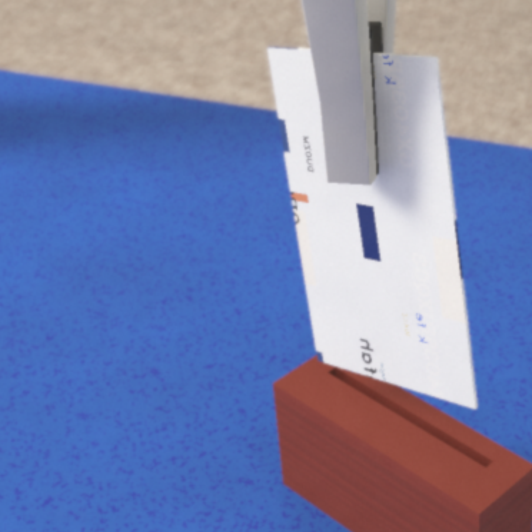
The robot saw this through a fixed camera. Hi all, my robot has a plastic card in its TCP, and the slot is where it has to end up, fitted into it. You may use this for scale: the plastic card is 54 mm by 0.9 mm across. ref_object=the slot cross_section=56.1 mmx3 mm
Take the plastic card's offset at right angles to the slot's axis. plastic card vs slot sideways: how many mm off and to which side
3 mm, left

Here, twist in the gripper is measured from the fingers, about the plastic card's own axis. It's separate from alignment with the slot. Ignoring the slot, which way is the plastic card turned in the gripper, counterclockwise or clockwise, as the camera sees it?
It's turned clockwise in the gripper.

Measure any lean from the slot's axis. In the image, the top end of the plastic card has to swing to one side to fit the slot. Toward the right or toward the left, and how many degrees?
Toward the right, 5°

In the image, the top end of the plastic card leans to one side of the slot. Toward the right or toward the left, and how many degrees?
Toward the left, 5°

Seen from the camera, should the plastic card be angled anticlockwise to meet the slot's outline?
No

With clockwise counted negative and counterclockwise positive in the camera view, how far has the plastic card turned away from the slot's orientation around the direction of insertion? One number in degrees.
+2°

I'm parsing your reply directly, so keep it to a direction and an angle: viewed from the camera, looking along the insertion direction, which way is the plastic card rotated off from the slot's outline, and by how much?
counterclockwise 2°

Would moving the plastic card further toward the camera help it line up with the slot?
No

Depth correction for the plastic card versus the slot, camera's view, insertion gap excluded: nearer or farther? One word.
farther

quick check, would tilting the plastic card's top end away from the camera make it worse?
yes

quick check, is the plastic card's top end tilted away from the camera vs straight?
yes

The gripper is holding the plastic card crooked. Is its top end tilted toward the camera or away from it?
away
